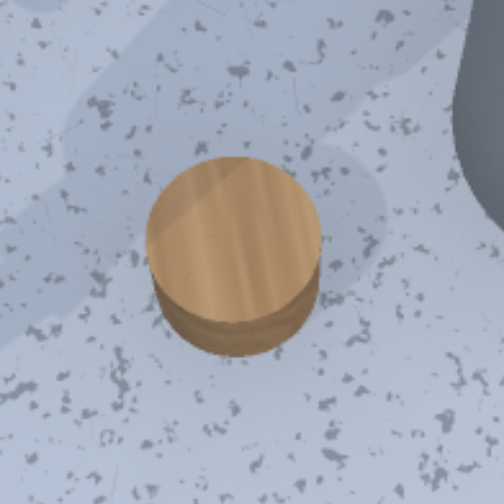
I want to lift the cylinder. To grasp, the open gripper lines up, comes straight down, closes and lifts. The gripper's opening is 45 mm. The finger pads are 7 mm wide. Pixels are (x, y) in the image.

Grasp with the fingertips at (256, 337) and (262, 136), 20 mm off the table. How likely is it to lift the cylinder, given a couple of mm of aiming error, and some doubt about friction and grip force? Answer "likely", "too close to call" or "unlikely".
too close to call
